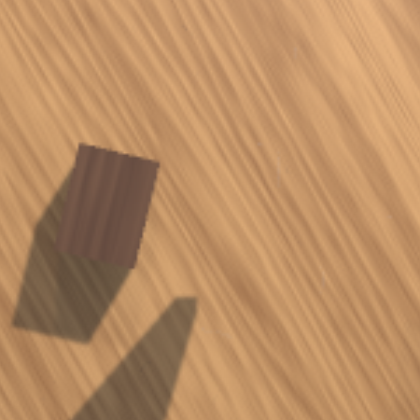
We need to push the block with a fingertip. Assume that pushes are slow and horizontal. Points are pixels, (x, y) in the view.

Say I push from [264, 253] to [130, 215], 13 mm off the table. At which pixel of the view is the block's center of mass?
[107, 207]

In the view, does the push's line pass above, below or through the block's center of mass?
Through it

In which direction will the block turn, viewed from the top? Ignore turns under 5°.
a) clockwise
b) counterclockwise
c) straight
c
